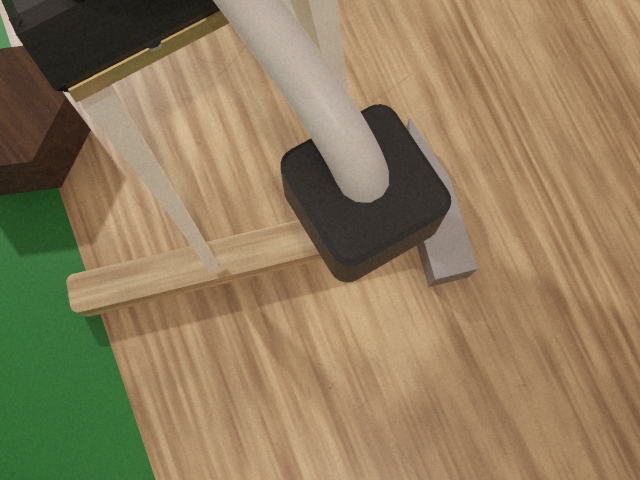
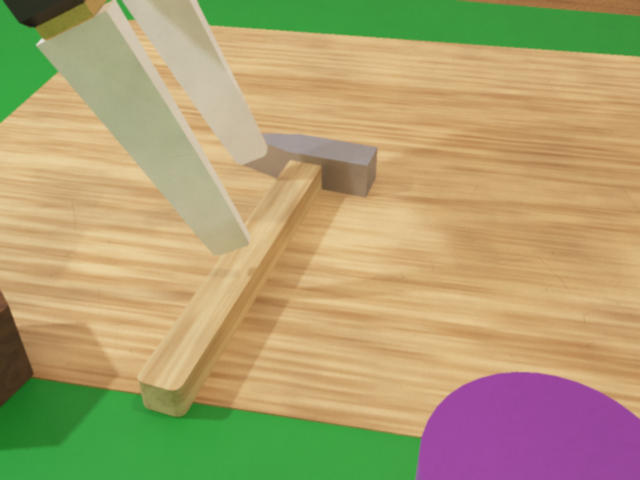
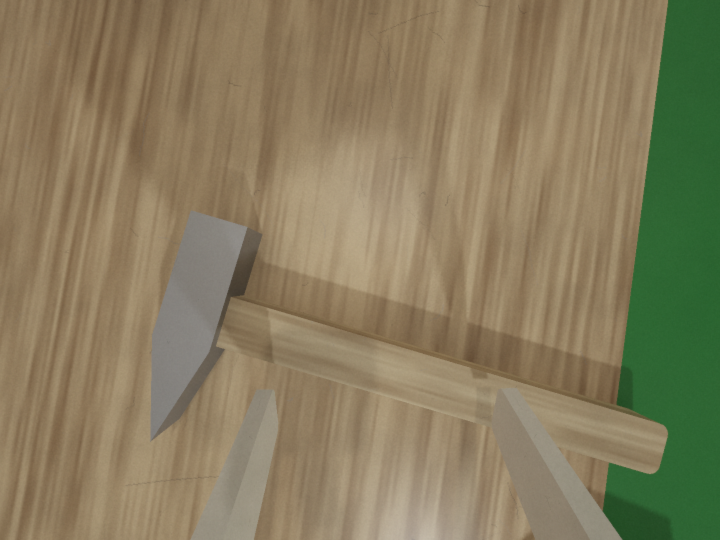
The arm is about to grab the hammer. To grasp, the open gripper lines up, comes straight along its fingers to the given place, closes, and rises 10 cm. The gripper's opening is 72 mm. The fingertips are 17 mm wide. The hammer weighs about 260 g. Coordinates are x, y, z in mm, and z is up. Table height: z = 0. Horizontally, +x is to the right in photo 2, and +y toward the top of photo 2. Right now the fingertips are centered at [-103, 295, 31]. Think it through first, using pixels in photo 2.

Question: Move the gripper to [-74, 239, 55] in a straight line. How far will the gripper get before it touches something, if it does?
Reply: Path of the gripper's tip: [244, 199] to [300, 230]
Height above the table: 31 mm to 55 mm
Nothing is in the way.
Answer: All the way
